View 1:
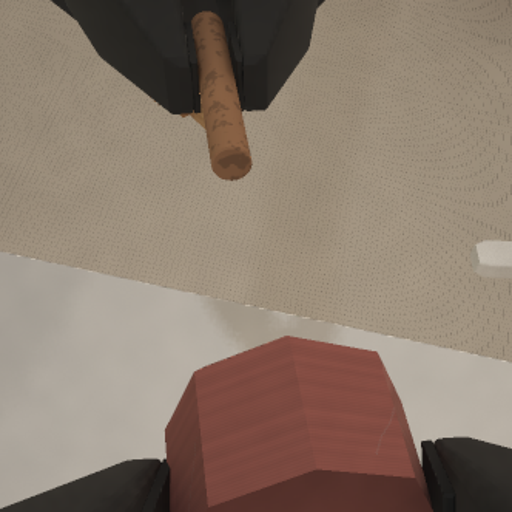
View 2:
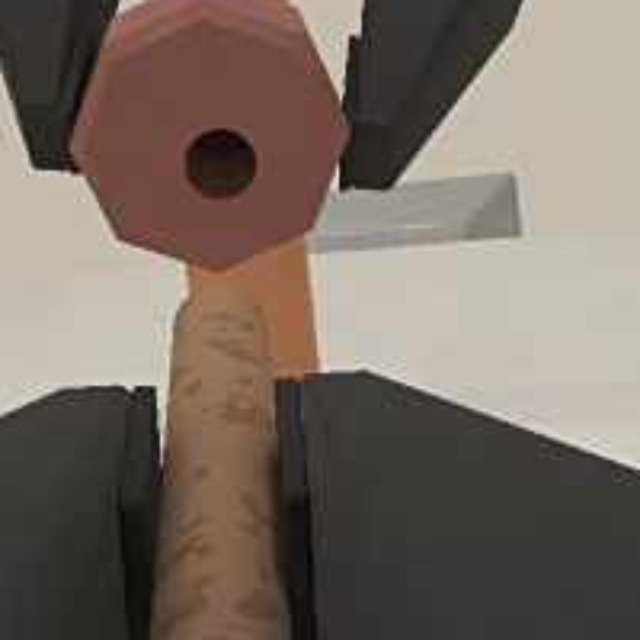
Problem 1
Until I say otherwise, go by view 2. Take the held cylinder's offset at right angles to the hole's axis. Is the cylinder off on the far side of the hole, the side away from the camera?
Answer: No
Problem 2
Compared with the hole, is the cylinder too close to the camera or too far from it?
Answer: Too close
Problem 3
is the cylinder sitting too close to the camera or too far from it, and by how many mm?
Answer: too close to the camera, 2 mm
